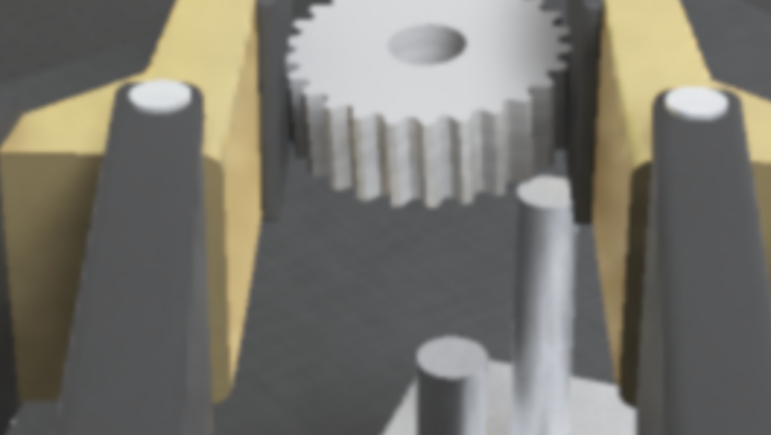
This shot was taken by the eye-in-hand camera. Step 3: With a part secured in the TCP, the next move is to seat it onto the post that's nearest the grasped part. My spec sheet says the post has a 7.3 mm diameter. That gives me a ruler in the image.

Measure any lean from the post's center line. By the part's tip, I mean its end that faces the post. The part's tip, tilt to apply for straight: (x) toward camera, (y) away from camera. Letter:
x
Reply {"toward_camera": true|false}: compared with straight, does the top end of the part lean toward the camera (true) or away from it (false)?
{"toward_camera": true}
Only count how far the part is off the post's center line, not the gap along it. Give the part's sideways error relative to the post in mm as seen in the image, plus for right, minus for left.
-2.6 mm
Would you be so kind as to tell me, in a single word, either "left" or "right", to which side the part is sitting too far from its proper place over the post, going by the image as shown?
left
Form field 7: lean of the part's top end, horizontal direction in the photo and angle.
Left, 3°
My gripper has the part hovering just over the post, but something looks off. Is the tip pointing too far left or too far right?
Too far right.
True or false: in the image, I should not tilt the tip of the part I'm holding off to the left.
False
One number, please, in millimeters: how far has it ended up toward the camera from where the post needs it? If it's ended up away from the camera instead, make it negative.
+1.6 mm
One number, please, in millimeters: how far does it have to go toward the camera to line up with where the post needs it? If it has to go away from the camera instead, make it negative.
-1.6 mm
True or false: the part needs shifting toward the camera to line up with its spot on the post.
False
